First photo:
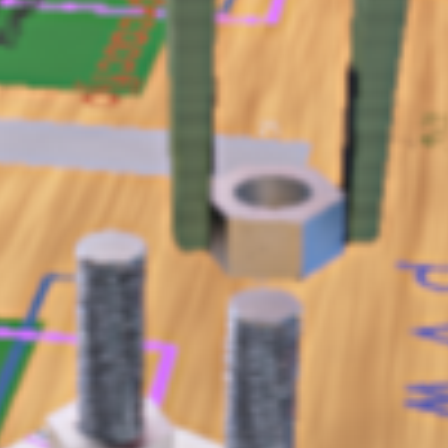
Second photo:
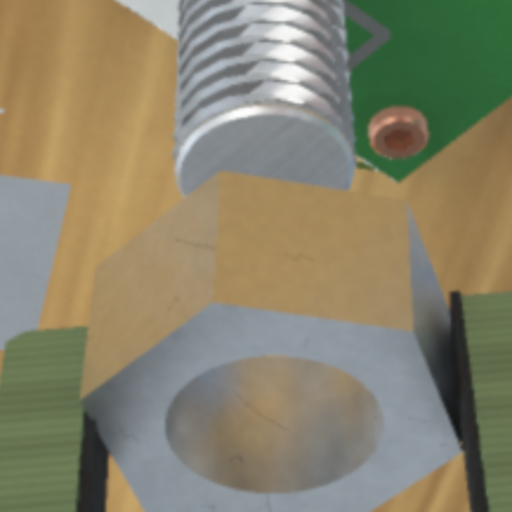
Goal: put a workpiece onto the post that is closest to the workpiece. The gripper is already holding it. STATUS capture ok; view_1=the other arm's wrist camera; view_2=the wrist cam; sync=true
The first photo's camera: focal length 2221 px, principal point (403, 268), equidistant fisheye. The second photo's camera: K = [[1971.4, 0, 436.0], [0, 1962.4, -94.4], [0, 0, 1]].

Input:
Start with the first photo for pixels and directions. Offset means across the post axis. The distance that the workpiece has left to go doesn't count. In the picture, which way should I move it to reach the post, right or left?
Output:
left
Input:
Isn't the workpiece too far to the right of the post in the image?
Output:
Yes
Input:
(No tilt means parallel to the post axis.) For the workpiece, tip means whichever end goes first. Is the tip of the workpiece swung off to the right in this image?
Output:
Yes.
